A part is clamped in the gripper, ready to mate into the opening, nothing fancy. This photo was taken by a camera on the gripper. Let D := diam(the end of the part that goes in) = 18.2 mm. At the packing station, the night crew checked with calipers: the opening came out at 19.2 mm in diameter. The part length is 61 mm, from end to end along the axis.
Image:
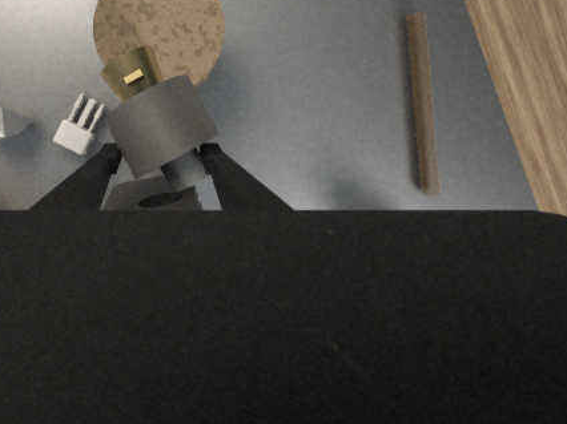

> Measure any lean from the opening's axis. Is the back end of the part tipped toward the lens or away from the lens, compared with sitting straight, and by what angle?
Away from the lens, 10.6°

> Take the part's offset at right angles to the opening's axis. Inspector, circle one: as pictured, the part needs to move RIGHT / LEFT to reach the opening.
Left

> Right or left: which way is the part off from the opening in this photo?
It's off to the right.

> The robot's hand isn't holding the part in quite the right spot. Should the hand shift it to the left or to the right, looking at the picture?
It should shift it to the left.

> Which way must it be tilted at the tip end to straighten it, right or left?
left

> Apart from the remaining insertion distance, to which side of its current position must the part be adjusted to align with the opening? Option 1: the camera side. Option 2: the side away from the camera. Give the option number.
1

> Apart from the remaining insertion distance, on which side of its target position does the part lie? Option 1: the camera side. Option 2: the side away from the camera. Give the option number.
2
